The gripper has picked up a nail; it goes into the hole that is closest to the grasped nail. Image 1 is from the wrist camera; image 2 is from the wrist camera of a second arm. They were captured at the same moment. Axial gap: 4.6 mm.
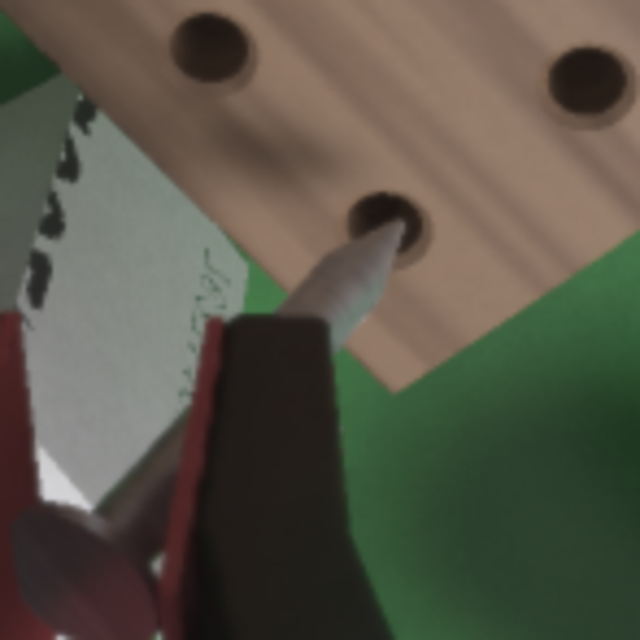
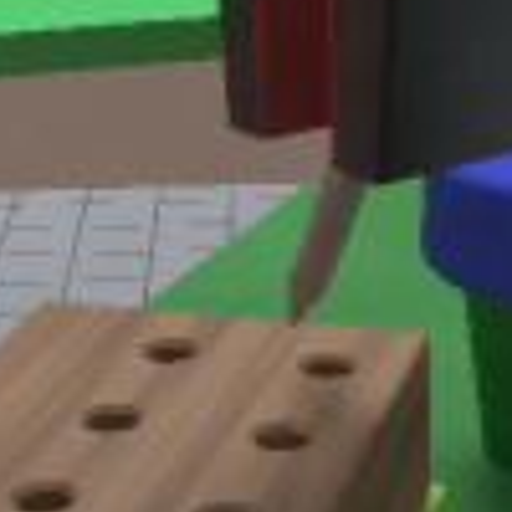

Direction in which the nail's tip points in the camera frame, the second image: [-0.33, 0.73, 0.60]
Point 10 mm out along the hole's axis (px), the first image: (376, 319)
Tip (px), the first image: (399, 223)
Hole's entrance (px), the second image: (327, 364)
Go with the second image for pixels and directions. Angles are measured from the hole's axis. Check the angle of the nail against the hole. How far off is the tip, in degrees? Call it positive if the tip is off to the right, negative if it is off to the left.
-16°
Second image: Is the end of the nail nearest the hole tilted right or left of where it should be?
left
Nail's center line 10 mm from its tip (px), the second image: (319, 250)
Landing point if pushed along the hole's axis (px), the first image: (402, 185)
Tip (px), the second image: (291, 326)
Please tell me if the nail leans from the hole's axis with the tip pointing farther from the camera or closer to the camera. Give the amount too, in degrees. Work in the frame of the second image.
20° farther
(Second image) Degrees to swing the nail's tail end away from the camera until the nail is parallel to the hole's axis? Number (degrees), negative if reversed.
20
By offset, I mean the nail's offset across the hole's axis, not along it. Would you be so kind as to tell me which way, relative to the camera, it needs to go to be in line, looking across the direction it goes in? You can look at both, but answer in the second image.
Away from the camera
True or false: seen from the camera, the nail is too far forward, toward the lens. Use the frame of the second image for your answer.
True
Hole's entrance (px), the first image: (383, 230)
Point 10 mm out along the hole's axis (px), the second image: (326, 270)
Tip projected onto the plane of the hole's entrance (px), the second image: (292, 369)
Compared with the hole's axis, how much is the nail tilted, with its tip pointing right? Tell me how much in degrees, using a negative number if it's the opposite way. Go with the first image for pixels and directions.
25
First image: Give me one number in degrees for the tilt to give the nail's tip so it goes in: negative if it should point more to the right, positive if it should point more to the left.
+25°
